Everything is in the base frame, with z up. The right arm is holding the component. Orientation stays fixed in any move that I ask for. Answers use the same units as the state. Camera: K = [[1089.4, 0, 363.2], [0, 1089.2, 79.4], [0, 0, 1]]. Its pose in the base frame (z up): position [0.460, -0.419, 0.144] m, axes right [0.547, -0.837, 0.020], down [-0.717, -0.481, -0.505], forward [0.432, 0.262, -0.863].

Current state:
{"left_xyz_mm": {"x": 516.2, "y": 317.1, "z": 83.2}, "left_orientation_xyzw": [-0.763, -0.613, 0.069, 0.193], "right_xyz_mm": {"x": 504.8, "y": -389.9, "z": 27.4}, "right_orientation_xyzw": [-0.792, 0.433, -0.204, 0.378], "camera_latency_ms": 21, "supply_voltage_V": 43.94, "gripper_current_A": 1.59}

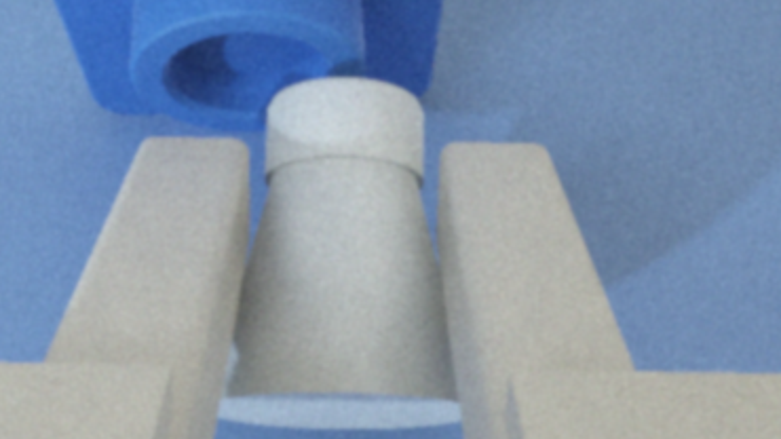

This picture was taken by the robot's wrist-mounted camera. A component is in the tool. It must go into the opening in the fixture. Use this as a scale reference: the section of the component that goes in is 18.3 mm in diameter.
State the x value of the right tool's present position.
504.8

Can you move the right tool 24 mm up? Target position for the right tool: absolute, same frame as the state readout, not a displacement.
{"x": 504.8, "y": -389.9, "z": 51.4}

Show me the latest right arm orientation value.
[-0.792, 0.433, -0.204, 0.378]

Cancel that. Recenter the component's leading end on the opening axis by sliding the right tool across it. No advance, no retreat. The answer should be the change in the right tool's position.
{"x": -6.7, "y": 9.1, "z": 0.8}
